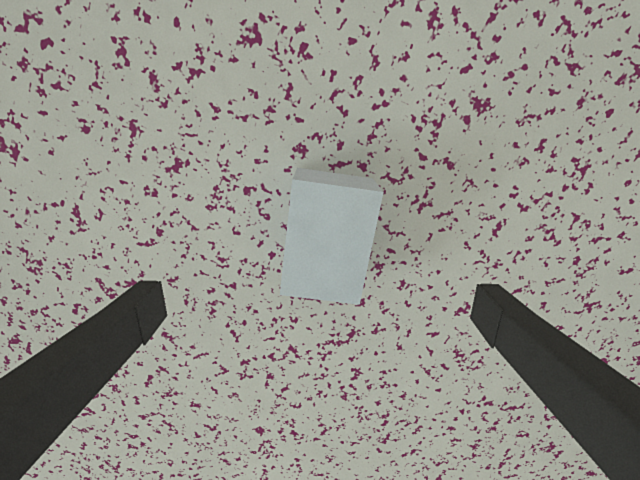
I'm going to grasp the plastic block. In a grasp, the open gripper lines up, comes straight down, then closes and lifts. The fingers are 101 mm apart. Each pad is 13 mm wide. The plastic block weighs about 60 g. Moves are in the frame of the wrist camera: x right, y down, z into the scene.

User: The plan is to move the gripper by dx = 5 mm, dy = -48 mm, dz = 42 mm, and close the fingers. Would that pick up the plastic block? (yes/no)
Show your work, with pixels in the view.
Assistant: Open fingertips: (219, 177) and (441, 179)
Their height above the table: 19 mm
Way in: clear.
The fingers overlap it by 12 mm from their tips.
Width at the pads: 39 mm
Once gripped, the pads press on it head-on.
Weight: about 60 g
Center of mass: (327, 234), 27 mm horizontally from the middle of where it's gripped
The pads can hold that.
Answer: yes

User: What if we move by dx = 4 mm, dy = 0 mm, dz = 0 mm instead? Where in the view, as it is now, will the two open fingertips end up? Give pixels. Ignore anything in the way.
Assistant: (176, 298) and (485, 301)

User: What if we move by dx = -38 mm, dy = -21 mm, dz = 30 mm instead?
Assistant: (106, 235) and (348, 238)

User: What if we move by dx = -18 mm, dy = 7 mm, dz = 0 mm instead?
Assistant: (109, 318) and (418, 321)
